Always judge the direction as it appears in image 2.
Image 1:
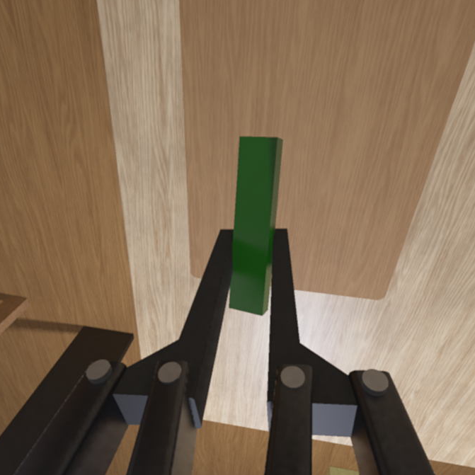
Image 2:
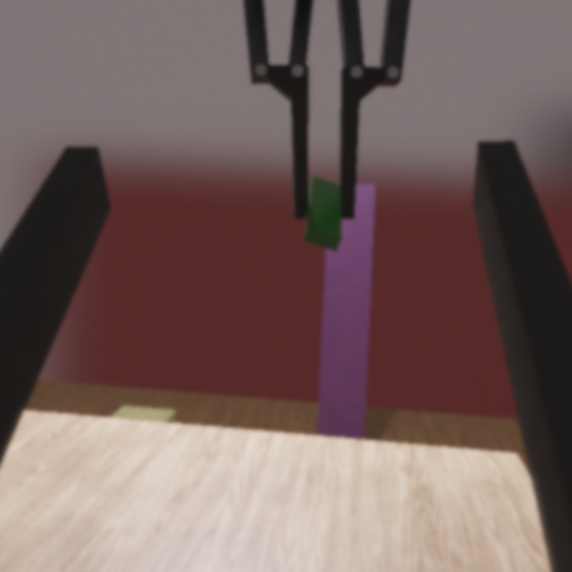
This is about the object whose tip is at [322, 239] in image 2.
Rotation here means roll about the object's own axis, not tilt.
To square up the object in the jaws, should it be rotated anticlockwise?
yes
